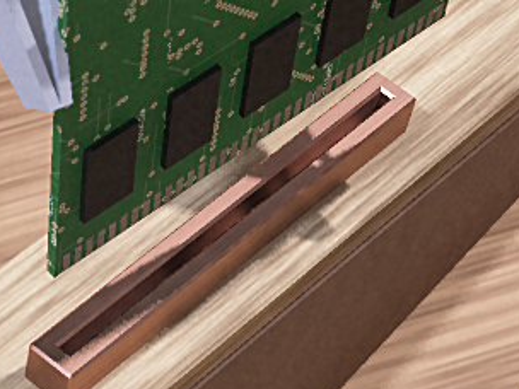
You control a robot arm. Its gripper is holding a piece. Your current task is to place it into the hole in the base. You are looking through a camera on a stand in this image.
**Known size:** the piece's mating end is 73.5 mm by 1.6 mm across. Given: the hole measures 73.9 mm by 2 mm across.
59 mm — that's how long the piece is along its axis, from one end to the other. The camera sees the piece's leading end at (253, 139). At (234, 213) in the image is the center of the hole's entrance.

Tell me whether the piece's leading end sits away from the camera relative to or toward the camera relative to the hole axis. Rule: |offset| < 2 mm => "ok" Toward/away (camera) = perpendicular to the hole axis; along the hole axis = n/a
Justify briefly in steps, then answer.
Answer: Leading end at (253, 139), hole at (234, 213)
Gap along the axis ≈ 15.3 mm
Pushed straight in, it lands at (234, 213)
Its miss has a component of 0.0 px away from the camera
Scale that way ≈ 5.06 px/mm
Offset = 0.0 / 5.06 = 0.0 mm
So: ok

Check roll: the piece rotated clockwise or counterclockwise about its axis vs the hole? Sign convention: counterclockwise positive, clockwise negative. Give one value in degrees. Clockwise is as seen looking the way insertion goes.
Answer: -8

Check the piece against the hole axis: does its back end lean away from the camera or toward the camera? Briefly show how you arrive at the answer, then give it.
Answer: If it were straight, the piece would be seen about 46° from end-on
It's seen about 39° from end-on
Its back end leans 46 - 39 = 7° toward the camera, so its leading end points away from the camera
So: Toward

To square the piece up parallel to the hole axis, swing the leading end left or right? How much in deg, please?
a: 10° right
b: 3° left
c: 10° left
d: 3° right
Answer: b

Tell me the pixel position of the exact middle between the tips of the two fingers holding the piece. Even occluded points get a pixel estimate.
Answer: (283, 8)

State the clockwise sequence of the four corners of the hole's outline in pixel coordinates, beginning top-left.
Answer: (64, 340), (376, 92), (386, 99), (75, 348)

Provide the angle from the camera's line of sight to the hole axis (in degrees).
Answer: 44°

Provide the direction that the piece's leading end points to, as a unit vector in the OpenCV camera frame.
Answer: [-0.07, 0.48, 0.87]
